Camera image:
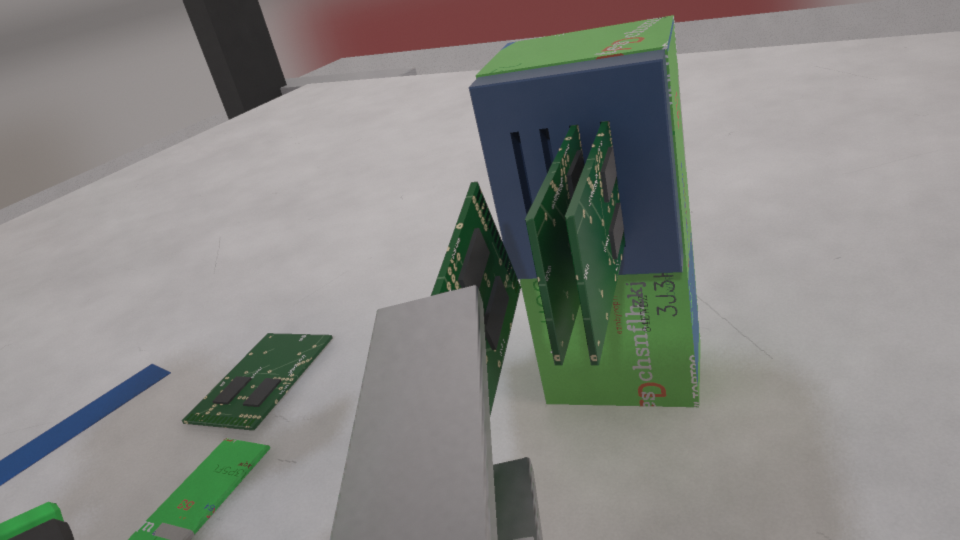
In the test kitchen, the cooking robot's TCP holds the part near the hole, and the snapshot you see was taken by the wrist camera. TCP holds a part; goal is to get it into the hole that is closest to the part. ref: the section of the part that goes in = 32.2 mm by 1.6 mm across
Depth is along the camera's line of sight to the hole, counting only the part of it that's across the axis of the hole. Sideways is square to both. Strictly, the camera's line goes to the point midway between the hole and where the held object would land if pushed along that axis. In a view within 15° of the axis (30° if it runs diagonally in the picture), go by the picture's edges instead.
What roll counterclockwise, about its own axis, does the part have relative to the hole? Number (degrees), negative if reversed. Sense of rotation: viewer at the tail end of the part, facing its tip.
3

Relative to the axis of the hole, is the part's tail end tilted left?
no

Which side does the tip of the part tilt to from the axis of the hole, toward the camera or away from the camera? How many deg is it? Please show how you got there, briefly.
Tip at (497,237)
10 mm back along its center line: (488,268)
If it were straight, that would be at (485,259)
The difference has a component of 8.1 px away from the camera
At about 3.87 px/mm, that's 8.1 / 3.87 = 2.1 mm
Its tail end leans asin(2.1 / 10) = 12° that way, so its tip points toward the camera
=> toward, 12°

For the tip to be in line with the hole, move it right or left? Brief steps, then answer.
Tip at (497,237), hole at (526,194)
Gap along the axis ≈ 22.7 mm
Pushed straight in, it lands at (520,194)
Its miss has a component of 5.4 px left
Scale that way ≈ 4.0 px/mm
Offset = 5.4 / 4.0 = 1.4 mm
=> right

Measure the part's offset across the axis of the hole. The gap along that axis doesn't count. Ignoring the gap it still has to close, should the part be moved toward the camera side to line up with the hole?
Yes

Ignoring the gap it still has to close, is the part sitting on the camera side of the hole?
No

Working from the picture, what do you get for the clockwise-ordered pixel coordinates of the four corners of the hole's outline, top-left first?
(509,132), (518,131), (542,251), (533,252)

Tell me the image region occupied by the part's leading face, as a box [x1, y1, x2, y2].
[470, 180, 521, 286]

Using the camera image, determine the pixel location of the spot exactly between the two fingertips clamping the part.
(460,393)

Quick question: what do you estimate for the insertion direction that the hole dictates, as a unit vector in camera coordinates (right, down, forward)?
[0.28, -0.50, 0.82]

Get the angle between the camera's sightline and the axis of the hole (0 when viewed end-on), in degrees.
28°

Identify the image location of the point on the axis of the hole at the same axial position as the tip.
(504,236)
